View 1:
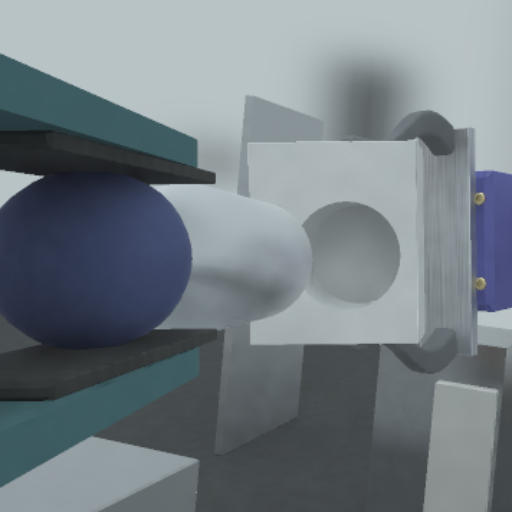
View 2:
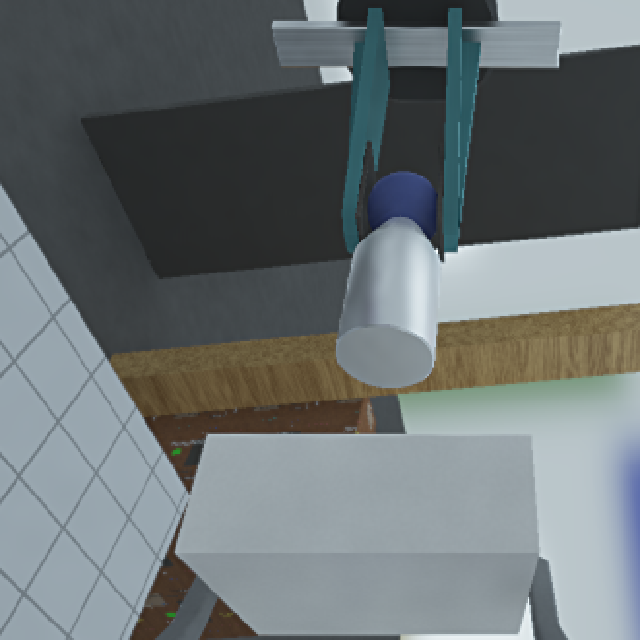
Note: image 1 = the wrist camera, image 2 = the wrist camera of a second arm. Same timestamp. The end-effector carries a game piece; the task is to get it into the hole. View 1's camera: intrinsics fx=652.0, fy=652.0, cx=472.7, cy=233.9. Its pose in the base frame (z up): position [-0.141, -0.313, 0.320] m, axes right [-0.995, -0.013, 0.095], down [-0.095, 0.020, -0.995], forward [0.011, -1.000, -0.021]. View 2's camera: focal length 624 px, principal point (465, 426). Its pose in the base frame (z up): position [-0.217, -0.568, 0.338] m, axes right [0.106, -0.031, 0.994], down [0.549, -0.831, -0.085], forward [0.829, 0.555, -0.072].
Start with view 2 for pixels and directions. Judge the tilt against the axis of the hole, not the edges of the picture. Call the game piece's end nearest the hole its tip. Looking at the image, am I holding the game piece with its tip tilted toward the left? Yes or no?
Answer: Yes

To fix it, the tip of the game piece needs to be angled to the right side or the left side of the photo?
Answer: It needs to be angled to the right side.

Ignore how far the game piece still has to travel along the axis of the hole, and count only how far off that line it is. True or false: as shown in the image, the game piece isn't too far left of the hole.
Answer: True

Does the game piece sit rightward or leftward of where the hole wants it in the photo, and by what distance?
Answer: Rightward, 2.0 mm

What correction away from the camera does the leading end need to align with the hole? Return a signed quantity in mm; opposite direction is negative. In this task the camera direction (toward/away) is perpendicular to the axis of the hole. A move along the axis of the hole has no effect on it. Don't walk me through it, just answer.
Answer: -11.4

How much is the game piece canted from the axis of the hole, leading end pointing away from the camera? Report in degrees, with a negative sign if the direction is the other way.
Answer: 0.4
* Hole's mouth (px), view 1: (346, 255)
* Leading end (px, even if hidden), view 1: (254, 260)
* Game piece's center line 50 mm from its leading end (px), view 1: (138, 259)
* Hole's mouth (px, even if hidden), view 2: (364, 487)
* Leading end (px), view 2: (385, 359)
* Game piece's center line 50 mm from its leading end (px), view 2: (401, 234)
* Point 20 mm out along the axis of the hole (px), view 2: (371, 410)
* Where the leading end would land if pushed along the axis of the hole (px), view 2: (371, 511)
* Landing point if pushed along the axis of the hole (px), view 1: (307, 255)
